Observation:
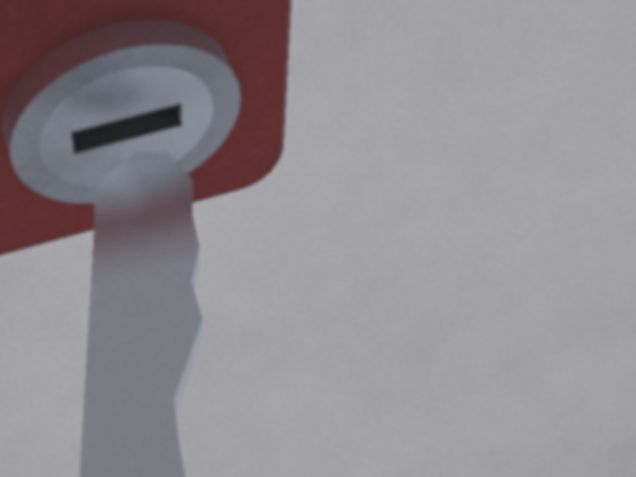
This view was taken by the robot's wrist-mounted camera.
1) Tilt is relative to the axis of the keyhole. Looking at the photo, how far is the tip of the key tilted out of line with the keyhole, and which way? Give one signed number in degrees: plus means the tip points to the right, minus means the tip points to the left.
16.2°
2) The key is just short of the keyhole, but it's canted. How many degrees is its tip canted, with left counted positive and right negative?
-16.2°
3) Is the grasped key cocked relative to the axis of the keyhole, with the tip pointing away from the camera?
Yes
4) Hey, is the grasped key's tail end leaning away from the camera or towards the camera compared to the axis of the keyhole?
Towards
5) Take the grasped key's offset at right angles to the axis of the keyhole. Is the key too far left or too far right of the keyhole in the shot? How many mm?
Right, 0.9 mm
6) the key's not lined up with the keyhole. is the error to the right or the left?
to the right
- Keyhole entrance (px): (127, 128)
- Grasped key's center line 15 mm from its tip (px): (148, 320)
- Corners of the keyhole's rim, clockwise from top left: (70, 131), (181, 102), (182, 125), (73, 154)
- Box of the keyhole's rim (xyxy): [70, 102, 182, 154]
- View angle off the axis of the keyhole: 53.1°
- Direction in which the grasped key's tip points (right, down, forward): [0.01, -0.70, 0.72]
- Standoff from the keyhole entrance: 3.7 mm
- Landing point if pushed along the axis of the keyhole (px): (138, 125)
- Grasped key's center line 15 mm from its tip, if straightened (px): (213, 323)
